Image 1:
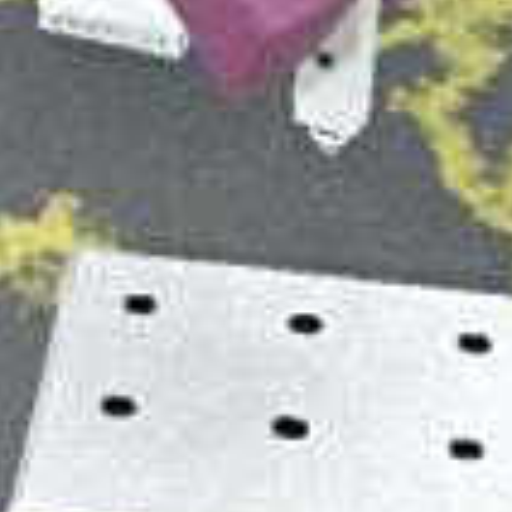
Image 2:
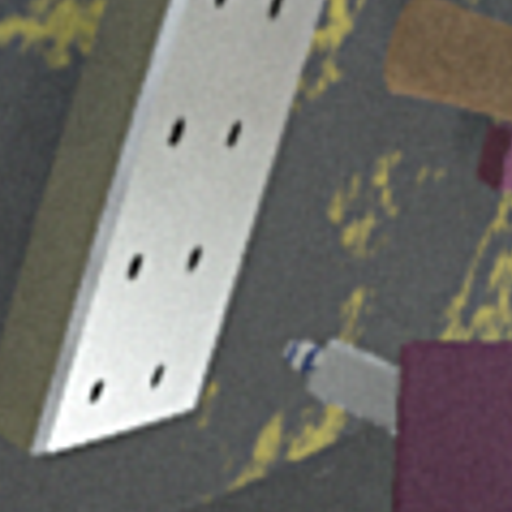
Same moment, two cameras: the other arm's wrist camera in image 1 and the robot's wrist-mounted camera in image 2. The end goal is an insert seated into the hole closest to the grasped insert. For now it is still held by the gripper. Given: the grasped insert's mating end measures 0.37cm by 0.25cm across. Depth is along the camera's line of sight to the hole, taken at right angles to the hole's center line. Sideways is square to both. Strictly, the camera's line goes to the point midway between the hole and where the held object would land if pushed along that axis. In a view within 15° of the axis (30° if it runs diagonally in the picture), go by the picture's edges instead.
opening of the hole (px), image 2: [134, 266]
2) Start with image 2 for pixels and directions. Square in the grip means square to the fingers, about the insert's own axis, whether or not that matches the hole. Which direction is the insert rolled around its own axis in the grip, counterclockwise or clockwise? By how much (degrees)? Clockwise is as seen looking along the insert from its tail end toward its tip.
Can't tell exactly from this view: probably between 13 degrees counterclockwise and 54 degrees counterclockwise. A closer look or another angle would help.
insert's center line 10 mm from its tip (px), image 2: [364, 385]
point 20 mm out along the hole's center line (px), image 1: [312, 212]
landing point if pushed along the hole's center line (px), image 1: [317, 293]
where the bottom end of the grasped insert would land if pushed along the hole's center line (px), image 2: [115, 263]
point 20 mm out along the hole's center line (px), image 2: [266, 332]
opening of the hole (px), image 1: [305, 323]
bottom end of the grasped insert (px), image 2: [288, 350]
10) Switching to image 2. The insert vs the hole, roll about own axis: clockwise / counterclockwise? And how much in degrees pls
Hard to tell from this view: probably between 26 degrees clockwise and 16 degrees counterclockwise. I'd look again from closer, or from another side.
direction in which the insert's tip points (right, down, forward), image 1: [0.03, 0.61, 0.79]
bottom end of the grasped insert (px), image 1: [328, 146]
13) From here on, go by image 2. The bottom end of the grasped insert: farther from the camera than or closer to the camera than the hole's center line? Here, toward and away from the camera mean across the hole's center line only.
closer
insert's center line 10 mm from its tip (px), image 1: [333, 76]
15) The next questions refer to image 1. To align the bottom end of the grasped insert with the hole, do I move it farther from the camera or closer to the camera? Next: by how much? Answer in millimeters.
4.5 mm closer
